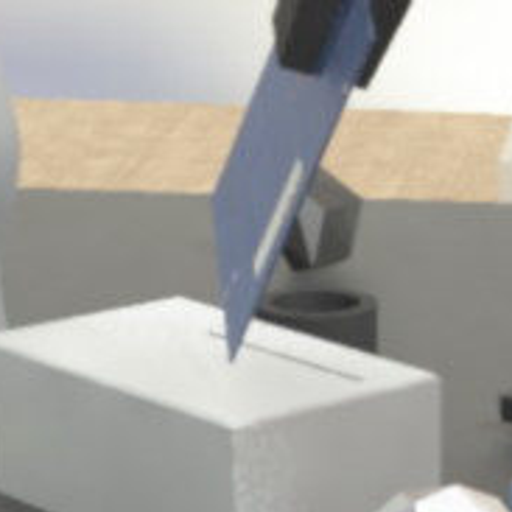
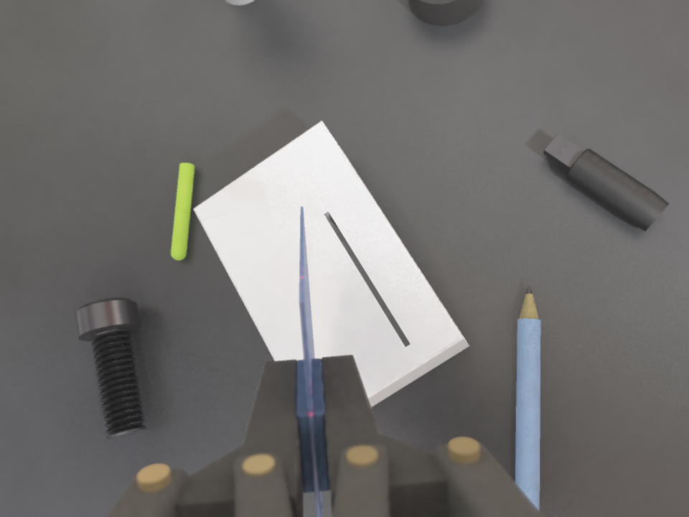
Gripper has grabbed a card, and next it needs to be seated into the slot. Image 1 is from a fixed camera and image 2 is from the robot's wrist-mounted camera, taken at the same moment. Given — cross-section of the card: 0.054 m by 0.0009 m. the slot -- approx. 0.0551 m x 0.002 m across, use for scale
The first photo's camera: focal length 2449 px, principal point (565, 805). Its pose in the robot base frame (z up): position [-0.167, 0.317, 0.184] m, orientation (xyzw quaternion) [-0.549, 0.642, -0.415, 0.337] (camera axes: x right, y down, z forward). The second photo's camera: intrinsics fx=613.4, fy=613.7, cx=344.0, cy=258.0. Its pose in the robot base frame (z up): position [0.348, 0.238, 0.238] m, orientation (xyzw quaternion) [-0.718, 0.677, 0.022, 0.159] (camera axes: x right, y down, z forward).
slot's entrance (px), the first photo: (281, 355)
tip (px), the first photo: (221, 279)
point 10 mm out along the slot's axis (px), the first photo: (280, 312)
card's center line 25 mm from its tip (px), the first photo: (257, 191)
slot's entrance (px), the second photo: (365, 276)
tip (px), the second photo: (308, 290)
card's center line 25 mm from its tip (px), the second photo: (309, 319)
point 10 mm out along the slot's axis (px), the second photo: (358, 271)
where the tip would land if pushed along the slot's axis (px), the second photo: (325, 299)
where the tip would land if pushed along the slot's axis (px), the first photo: (224, 367)
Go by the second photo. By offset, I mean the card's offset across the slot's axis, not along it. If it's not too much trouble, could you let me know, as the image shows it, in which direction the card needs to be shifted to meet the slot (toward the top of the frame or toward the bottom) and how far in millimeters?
Toward the top of the frame, 7.4 mm
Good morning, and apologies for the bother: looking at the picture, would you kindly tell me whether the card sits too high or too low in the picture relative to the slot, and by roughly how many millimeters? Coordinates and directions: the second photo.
Too low, by 7.4 mm
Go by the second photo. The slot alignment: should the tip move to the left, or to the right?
right
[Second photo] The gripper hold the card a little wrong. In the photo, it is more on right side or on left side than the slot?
Left side
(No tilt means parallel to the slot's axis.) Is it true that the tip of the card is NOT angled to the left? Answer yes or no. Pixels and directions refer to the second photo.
no
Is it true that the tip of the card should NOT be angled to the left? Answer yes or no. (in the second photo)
yes
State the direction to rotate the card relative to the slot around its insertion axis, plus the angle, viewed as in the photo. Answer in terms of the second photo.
counterclockwise, 30°
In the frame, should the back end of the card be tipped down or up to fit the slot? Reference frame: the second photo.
up
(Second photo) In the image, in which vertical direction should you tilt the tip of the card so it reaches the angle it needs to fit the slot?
Down
